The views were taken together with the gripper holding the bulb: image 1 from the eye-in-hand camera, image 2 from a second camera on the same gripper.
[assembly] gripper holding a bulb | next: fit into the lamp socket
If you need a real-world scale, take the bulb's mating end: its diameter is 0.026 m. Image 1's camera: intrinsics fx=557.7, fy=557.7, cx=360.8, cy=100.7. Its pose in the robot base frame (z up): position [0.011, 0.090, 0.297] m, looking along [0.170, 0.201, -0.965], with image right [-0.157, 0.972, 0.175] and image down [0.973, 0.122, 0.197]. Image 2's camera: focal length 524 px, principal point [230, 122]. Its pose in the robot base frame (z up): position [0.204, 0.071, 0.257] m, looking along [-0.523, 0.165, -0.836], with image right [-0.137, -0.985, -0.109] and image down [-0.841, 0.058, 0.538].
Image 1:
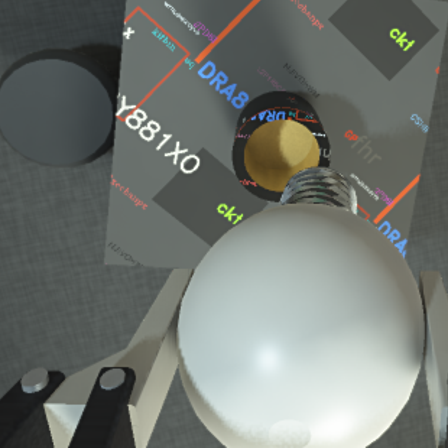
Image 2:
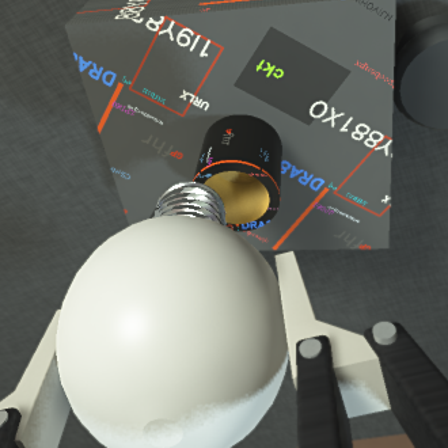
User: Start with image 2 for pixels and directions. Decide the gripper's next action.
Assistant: Swing the bulb's tail end 4° left and 13° to the far side, pivoting on its leading end. Shift the bulb 15 mm right and 4 mm to the far side. Then guide it straight in.
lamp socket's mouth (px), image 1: [282, 155]
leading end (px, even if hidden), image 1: [319, 197]
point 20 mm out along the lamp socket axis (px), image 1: [284, 173]
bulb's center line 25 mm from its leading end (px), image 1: [314, 240]
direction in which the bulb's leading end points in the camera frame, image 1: [-0.01, -0.36, 0.93]
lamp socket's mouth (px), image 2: [234, 198]
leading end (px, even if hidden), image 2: [191, 211]
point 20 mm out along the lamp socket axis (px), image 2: [229, 234]
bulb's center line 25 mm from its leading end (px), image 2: [185, 251]
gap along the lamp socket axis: 16 mm
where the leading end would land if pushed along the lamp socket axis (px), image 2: [198, 182]
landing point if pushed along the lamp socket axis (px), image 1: [314, 181]
